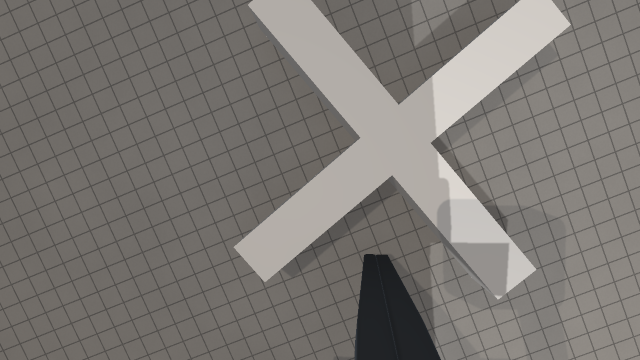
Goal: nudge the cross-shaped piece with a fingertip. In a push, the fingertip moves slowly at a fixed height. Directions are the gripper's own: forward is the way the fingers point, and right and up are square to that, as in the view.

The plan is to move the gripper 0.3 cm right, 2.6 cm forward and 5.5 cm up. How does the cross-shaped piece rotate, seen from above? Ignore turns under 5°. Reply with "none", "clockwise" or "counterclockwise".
none

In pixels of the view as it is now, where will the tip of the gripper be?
(384, 131)
